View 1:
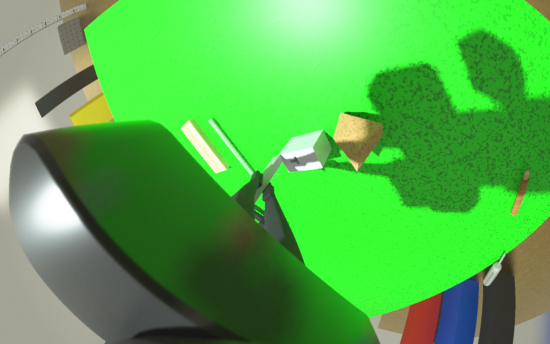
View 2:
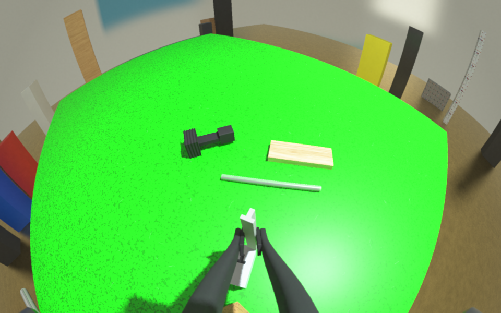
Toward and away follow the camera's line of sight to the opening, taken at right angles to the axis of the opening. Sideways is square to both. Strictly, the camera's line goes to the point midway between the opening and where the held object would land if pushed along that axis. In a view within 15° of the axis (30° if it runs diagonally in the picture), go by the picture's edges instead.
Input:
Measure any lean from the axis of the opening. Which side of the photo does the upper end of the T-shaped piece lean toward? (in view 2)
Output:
The left.

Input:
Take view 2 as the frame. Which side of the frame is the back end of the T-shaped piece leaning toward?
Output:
Left

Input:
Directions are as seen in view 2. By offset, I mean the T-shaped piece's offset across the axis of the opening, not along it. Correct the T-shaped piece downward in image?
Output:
Yes

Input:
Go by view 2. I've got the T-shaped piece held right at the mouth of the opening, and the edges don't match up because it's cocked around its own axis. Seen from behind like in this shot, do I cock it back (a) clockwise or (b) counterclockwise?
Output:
b

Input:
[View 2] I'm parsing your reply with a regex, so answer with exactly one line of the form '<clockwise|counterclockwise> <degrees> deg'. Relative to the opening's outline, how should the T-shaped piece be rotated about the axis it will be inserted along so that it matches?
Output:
counterclockwise 10 deg

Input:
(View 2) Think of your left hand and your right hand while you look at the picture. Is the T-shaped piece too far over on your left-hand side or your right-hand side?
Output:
It's too far over on the right-hand side.
